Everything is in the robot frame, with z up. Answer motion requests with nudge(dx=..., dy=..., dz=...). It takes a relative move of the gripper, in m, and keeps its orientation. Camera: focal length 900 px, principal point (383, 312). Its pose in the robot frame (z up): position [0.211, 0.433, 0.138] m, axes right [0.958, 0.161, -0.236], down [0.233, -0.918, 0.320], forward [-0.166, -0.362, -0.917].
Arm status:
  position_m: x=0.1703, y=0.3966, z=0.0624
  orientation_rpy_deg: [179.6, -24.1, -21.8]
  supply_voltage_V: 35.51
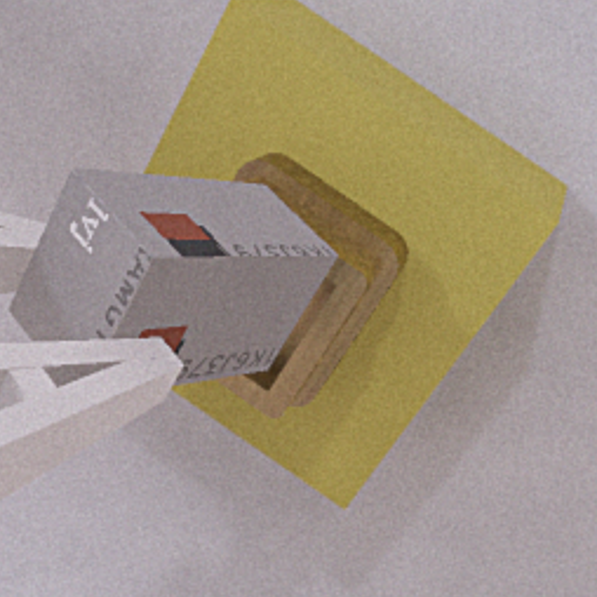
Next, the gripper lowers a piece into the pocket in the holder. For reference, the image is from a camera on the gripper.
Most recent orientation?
[179.6, -24.1, -21.8]

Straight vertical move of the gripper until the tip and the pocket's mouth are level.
nudge(dx=0.0000, dy=0.0000, dz=-0.0047)
